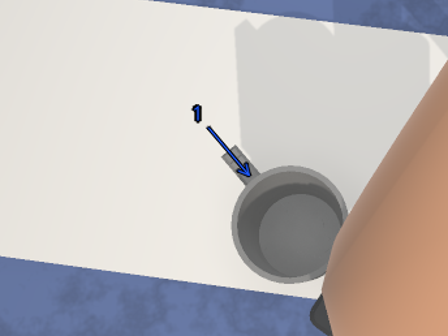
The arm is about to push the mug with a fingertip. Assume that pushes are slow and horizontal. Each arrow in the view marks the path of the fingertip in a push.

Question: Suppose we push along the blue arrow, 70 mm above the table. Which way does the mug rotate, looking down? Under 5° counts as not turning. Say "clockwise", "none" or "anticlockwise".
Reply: none
